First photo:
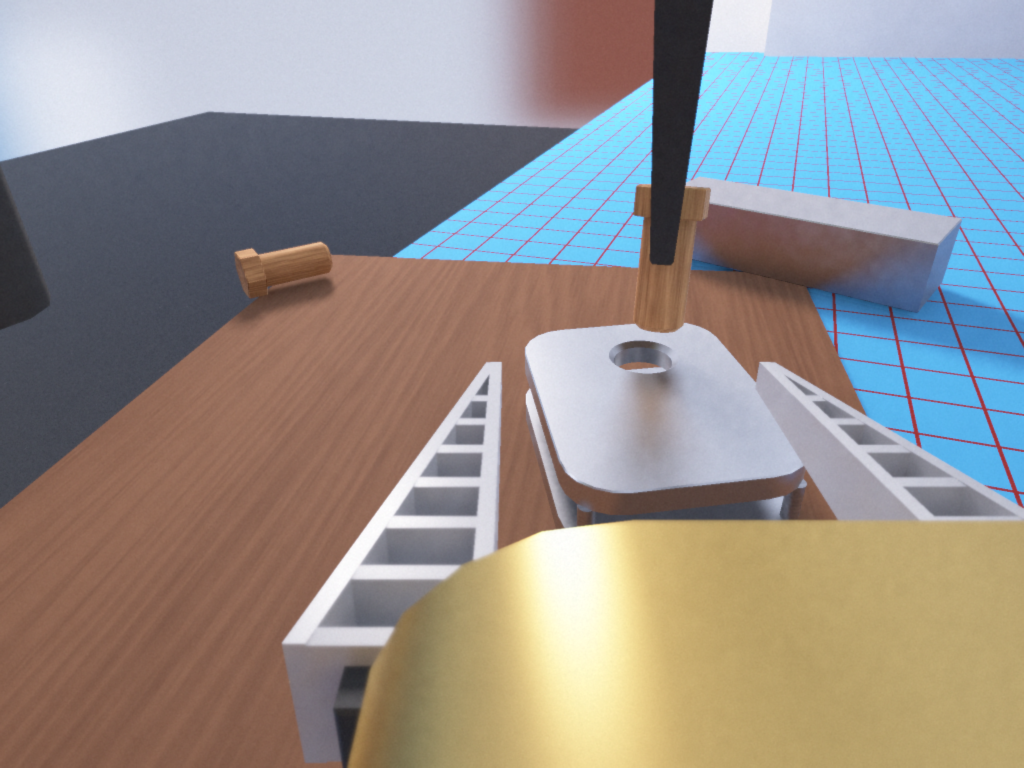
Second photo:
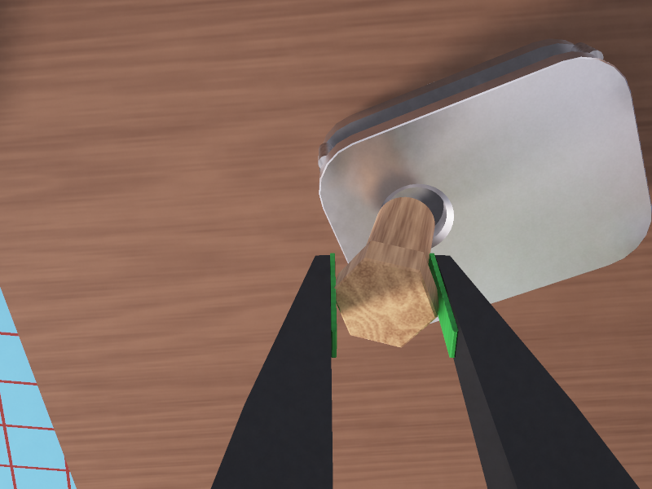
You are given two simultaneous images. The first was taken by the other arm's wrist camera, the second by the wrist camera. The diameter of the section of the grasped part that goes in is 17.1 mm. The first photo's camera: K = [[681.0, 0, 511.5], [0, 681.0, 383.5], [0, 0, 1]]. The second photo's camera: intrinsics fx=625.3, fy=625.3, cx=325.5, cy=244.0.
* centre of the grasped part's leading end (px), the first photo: x=657, y=328
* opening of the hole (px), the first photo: x=643, y=356
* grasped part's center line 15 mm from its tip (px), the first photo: x=662, y=284
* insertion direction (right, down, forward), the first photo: [0.03, 0.86, 0.51]
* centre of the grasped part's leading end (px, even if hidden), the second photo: x=406, y=221
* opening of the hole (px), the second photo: x=415, y=219
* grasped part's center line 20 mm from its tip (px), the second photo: x=397, y=252
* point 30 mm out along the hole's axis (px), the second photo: x=429, y=267
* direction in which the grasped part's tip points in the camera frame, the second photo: [0.22, -0.45, 0.87]
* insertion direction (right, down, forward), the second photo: [0.00, -0.47, 0.88]
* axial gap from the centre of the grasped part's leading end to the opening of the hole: 9 mm
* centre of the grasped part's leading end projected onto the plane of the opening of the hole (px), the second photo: x=402, y=208
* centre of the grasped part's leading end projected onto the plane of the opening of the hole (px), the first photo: x=655, y=351
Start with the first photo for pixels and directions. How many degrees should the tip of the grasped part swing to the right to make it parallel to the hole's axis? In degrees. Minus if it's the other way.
+1.4
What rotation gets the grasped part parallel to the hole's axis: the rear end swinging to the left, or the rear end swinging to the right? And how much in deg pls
left, 1.4°
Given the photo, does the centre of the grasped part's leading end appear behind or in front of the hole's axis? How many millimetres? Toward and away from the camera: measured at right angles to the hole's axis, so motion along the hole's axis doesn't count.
behind, 4 mm
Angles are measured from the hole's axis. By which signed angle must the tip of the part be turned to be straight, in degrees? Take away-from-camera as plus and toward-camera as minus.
+12.9°
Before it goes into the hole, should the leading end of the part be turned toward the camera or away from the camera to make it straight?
away
